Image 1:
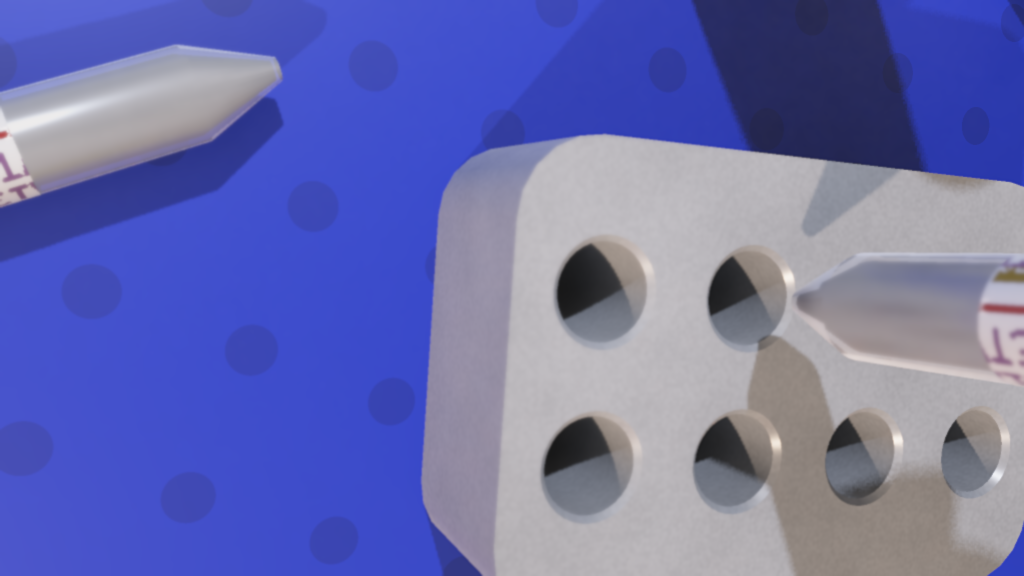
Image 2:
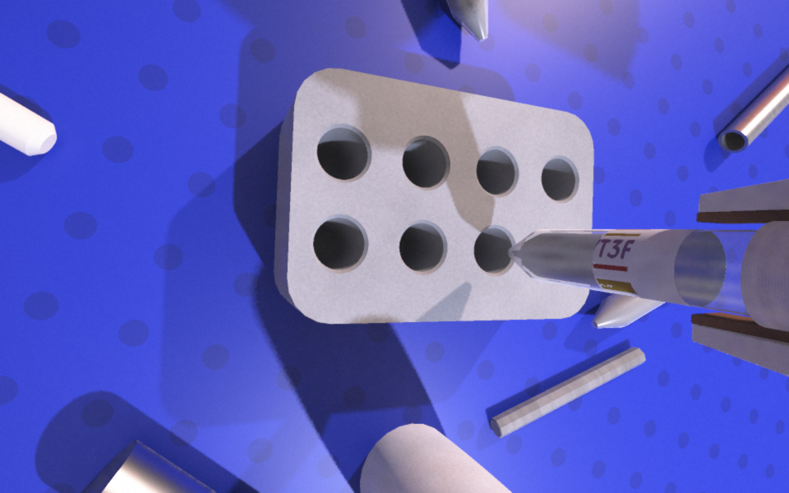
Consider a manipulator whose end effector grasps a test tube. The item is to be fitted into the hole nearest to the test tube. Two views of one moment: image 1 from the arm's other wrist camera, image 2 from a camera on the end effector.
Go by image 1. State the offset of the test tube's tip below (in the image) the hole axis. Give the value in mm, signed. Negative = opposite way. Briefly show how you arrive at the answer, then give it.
Tip at (801, 301), hole at (752, 298)
Gap along the axis ≈ 9.7 mm
Pushed straight in, it lands at (756, 295)
Its miss has a component of 4.3 px toward the top of the picture
Scale that way ≈ 6.98 px/mm
Offset = 4.3 / 6.98 = 0.6 mm
Answer: -0.6
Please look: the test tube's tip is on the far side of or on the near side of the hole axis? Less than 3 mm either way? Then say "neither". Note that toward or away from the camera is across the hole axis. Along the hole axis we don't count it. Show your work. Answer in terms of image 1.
Image 1: tip at (801, 301), hole at (752, 298)
Image 2: tip at (513, 252), hole at (495, 250)
Let g be the gap along the axis, d the offset away from image 1's camera, and s the offset downward in image 1
s ≈ -0.6 mm
In image 1 it looks 6.3 mm out along the axis: 0.61 g + 0.79 d = 6.3
In image 2 it looks 4.9 mm out along the axis: 0.56 g - 0.82 d + 0.1 s = 4.9
Solving: g = 9.6 mm, d = 0.5 mm
Answer: neither
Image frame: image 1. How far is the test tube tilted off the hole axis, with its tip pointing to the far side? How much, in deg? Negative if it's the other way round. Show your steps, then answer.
If it were straight, the test tube would be seen about 40° from end-on
It's seen about 39° from end-on
Its back end leans 40 - 39 = 1° to the near side, so its tip points to the far side
Answer: 1
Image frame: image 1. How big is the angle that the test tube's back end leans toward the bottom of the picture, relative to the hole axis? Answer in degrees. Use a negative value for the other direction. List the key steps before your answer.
Tip at (801, 301)
30 mm back along its center line: (992, 317)
If it were straight, that would be at (994, 330)
The difference has a component of 12.6 px toward the top of the picture
At about 9.63 px/mm, that's 12.6 / 9.63 = 1.3 mm
Its back end leans asin(1.3 / 30) = 2° that way, so its tip points toward the bottom of the picture
Answer: -2
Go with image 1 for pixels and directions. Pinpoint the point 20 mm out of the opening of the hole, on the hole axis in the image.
(852, 314)
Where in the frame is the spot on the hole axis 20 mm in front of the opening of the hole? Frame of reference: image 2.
(540, 250)
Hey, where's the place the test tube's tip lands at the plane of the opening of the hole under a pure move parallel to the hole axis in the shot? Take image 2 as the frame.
(493, 252)
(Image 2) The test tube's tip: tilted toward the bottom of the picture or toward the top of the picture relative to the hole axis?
up
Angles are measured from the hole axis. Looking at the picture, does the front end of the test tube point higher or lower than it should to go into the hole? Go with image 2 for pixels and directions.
higher
